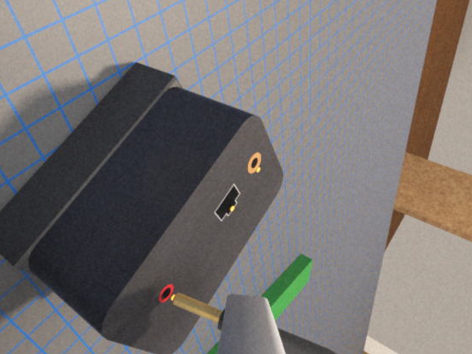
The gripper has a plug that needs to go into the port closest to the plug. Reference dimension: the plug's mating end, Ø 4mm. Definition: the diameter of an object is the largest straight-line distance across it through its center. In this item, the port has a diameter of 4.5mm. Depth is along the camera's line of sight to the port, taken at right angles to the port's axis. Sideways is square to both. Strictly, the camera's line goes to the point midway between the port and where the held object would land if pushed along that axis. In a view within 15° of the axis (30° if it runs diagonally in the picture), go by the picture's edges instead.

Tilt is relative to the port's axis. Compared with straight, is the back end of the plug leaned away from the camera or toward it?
Away from the camera
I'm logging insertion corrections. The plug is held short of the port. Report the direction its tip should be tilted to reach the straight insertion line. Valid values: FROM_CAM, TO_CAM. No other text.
FROM_CAM
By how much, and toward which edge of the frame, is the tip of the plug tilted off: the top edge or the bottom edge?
11.2° toward the bottom edge
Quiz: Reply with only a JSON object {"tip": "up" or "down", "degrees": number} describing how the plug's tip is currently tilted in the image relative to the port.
{"tip": "down", "degrees": 11.2}
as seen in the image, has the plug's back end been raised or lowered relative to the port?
it's been raised.
